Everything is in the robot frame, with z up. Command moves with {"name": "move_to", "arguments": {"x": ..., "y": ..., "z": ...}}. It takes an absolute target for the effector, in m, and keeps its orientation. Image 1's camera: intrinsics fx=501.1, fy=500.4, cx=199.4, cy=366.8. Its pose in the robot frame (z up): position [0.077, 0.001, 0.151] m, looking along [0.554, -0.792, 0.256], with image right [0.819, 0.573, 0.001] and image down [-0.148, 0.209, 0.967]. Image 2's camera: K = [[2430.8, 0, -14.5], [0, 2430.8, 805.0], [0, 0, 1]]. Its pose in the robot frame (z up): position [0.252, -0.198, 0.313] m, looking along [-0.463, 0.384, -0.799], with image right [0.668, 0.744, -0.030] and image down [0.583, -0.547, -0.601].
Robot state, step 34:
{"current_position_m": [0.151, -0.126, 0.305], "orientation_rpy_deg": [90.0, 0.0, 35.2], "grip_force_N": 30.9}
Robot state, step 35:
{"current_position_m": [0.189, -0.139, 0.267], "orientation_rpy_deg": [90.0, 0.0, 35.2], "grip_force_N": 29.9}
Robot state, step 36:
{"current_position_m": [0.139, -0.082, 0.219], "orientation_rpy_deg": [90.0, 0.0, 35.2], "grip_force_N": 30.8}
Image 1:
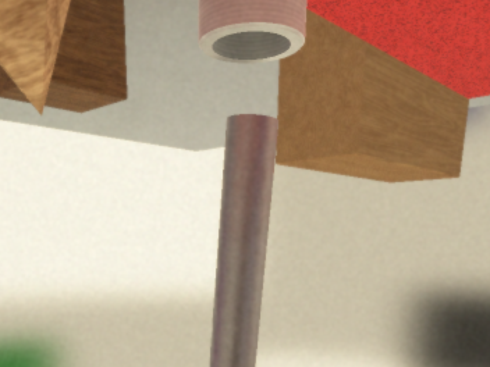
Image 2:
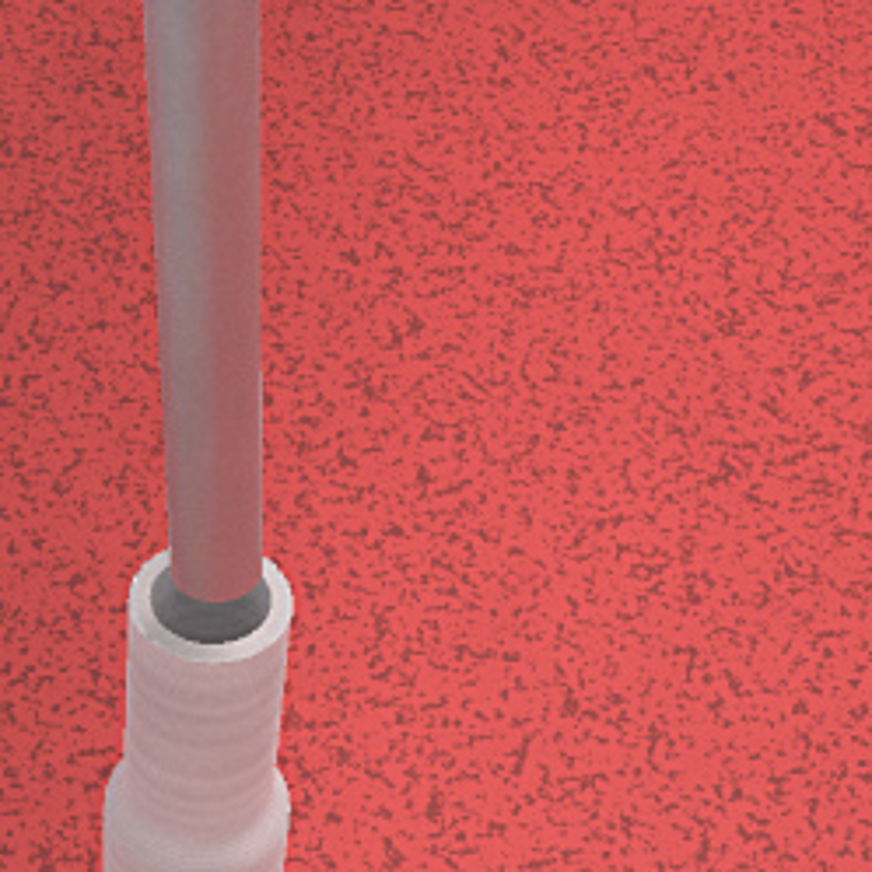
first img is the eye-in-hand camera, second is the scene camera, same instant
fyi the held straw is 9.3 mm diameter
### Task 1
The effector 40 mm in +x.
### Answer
{"name": "move_to", "arguments": {"x": 0.179, "y": -0.082, "z": 0.219}}
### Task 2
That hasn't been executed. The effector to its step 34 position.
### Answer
{"name": "move_to", "arguments": {"x": 0.151, "y": -0.126, "z": 0.305}}
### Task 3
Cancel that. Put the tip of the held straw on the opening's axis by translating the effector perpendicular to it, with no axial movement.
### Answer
{"name": "move_to", "arguments": {"x": 0.135, "y": -0.079, "z": 0.219}}
